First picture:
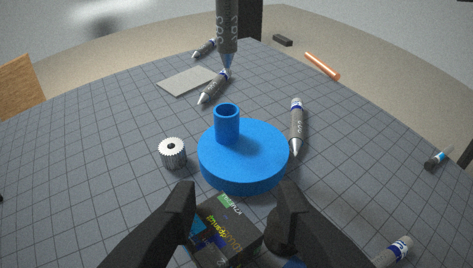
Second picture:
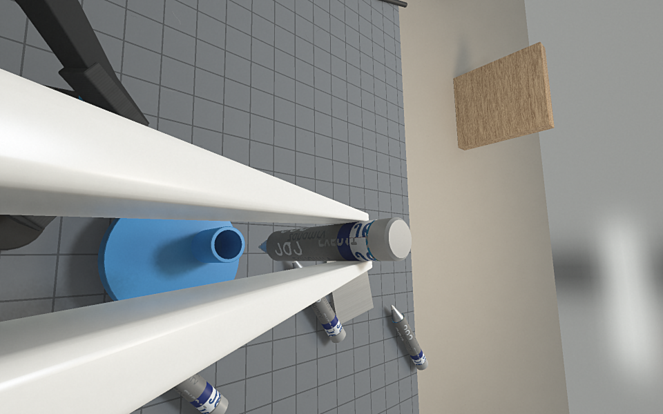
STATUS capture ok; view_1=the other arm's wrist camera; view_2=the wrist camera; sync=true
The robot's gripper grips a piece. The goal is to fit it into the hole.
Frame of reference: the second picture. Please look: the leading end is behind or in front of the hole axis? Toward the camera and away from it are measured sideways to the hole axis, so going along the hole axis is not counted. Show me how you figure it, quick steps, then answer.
The second picture: leading end at (259, 247), hole at (228, 244)
The first picture: leading end at (227, 72), hole at (226, 109)
Let g be the gap along the axis, d the offset away from the second picture's camera, and s the offset downward in the second picture
s ≈ 2.9 mm
In the second picture it looks 16.1 mm out along the axis: 0.43 g + 0.9 d - 0.01 s = 16.1
In the first picture it looks 29.2 mm out along the axis: 0.81 g + 0.47 d + 0.34 s = 29.2
Solving: g = 33.8 mm, d = 1.8 mm
Answer: behind
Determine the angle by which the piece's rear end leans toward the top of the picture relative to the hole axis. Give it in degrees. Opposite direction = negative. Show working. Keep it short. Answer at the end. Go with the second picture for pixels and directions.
Leading end at (259, 247)
50 mm back along its center line: (318, 243)
If it were straight, that would be at (318, 243)
The difference has a component of 0.4 px toward the bottom of the picture
At about 2.28 px/mm, that's 0.4 / 2.28 = 0.2 mm
Its rear end leans asin(0.2 / 50) = 0° that way
Answer: 0
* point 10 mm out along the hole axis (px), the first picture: (226, 99)
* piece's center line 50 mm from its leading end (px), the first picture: (226, 9)
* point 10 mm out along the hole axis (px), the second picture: (236, 243)
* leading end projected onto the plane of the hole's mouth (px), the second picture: (231, 248)
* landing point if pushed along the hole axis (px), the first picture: (227, 107)
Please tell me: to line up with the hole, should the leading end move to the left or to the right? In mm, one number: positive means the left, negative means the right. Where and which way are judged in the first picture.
1.3
